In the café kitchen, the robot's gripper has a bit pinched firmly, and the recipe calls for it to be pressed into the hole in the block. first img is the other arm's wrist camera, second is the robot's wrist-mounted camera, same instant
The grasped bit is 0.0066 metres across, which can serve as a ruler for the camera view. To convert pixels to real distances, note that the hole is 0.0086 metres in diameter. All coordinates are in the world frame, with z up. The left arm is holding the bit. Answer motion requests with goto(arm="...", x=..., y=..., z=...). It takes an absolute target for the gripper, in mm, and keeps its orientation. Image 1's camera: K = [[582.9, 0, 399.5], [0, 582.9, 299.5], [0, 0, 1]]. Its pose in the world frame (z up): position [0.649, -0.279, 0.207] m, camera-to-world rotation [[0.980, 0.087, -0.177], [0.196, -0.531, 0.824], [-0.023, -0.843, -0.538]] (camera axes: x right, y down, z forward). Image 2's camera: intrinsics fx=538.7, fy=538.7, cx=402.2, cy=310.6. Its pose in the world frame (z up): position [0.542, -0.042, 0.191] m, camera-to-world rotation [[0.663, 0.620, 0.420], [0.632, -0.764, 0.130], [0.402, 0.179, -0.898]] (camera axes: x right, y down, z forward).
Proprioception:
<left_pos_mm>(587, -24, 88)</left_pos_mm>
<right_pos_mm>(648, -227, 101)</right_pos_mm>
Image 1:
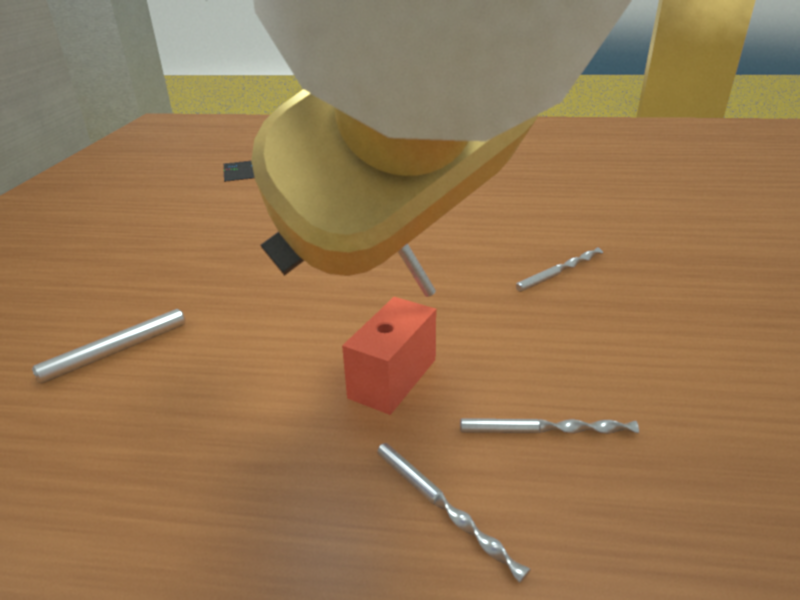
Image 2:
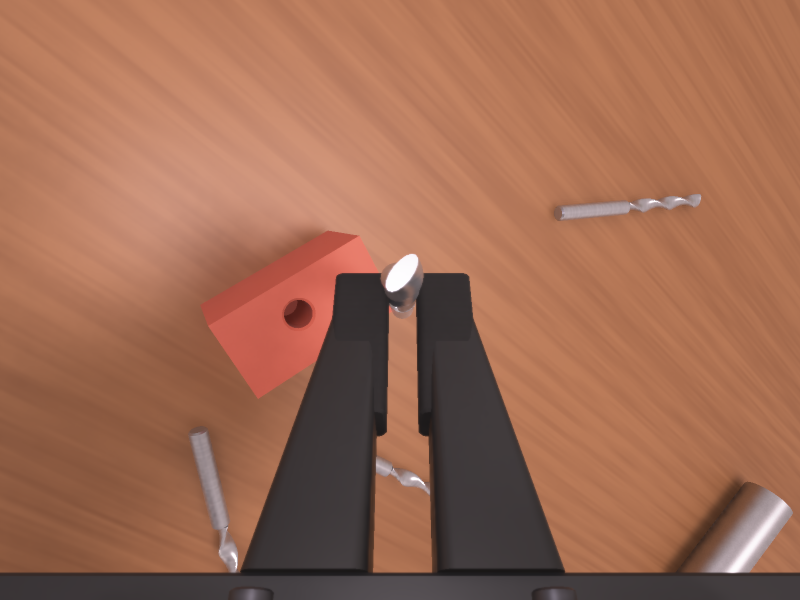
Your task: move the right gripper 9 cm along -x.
goto(arm="right", x=558, y=-227, z=101)
